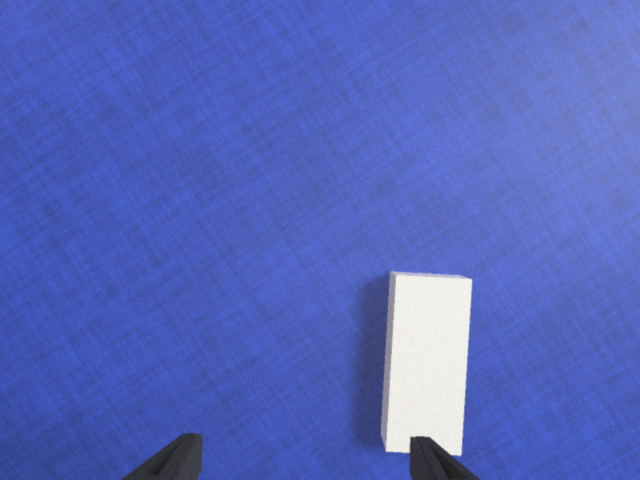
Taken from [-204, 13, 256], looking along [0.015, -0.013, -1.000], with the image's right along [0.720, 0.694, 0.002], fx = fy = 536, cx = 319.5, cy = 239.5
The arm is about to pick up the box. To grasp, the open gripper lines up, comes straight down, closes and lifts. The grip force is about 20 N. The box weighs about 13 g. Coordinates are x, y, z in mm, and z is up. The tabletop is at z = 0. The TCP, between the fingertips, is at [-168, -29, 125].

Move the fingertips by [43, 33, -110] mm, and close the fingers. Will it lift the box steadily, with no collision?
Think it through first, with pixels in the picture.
Open fingertips: [374, 364] and [487, 365]
Their height above the table: 15 mm
Way in: clear.
The fingers overlap it by 6 mm from their tips.
Width at the pads: 33 mm
Once gripped, the pads press on it head-on.
Weight: about 13 g
Center of mass: [424, 359], 1 mm horizontally from the middle of where it's gripped
The pads can hold that.
Answer: Yes.

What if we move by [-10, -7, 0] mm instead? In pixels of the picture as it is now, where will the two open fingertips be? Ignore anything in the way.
[153, 446] and [360, 448]

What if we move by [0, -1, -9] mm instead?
[206, 440] and [400, 443]

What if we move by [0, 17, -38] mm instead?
[265, 363] and [426, 365]
